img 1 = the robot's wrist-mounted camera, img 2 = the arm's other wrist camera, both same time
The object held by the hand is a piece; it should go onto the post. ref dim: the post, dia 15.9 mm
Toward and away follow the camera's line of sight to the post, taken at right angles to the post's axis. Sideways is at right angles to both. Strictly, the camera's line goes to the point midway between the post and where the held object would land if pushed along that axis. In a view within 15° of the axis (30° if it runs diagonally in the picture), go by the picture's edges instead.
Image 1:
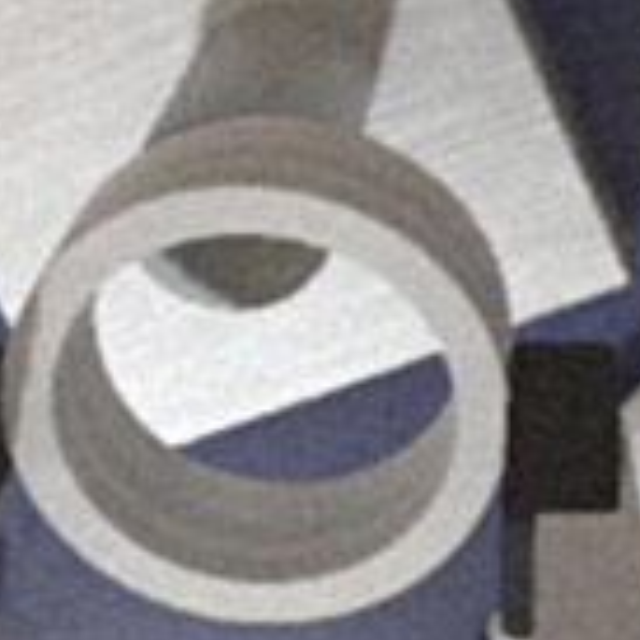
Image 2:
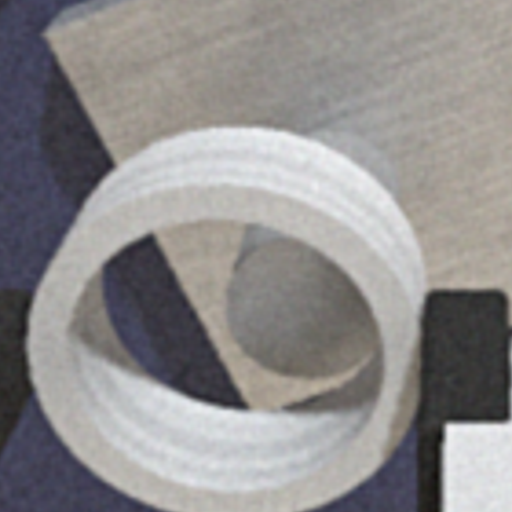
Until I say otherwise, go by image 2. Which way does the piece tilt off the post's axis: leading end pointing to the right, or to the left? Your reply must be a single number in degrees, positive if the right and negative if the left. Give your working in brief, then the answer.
Leading end at (246, 290)
10 mm back along its center line: (228, 353)
If it were straight, that would be at (228, 353)
The difference has a component of 0.2 px to the right
At about 12.02 px/mm, that's 0.2 / 12.02 = 0.0 mm
Its rear end leans asin(0.0 / 10) = 0° that way
So: 0

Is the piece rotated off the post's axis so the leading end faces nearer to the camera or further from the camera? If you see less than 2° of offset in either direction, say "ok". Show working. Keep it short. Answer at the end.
If it were straight, the piece would be seen about 32° from end-on
It's seen about 32° from end-on
Its rear end leans 32 - 32 = 0°
So: ok

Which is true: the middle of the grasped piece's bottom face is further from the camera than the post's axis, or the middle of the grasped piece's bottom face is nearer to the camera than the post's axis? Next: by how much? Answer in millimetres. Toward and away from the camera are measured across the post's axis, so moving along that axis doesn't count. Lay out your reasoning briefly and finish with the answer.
Image 2: leading end at (246, 290), post at (306, 309)
Image 1: leading end at (282, 326), post at (228, 216)
Let g be the gap along the axis, d the offset away from image 2's camera, and s the offset to the right in image 2
s ≈ -5.8 mm
In image 2 it looks -0.7 mm out along the axis: 0.54 g + 0.84 d + 0.03 s = -0.7
In image 1 it looks 5.8 mm out along the axis: 0.49 g - 0.86 d + 0.13 s = 5.8
Solving: g = 5.8 mm, d = -4.3 mm
So: 4.3 mm nearer
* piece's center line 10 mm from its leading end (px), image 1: (257, 406)
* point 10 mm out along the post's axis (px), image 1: (200, 285)
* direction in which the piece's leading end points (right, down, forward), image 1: [0.00, -0.33, 0.94]
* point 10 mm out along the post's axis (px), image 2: (293, 370)
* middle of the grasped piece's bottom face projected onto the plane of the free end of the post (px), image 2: (256, 257)
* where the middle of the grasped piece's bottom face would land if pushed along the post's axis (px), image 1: (294, 285)
